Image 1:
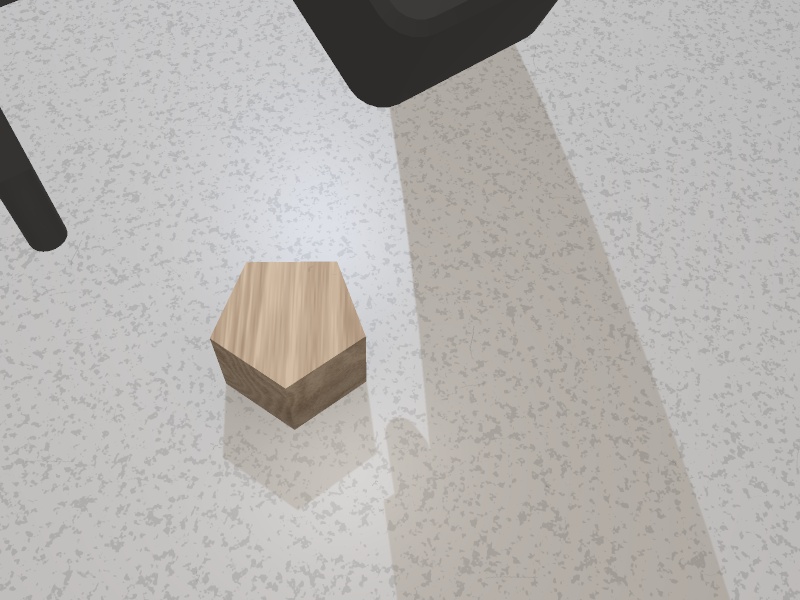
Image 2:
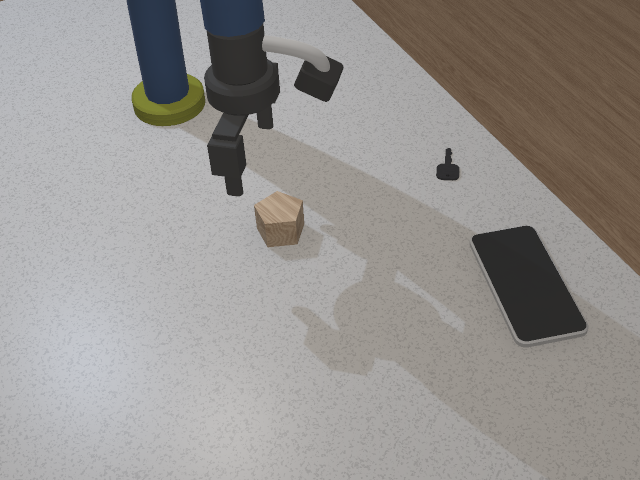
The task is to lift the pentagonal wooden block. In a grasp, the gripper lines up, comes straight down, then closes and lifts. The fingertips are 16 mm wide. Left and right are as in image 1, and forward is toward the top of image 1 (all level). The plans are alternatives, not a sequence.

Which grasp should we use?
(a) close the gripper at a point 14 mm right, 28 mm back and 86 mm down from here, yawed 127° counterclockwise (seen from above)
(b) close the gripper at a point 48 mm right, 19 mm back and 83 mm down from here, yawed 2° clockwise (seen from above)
(a)
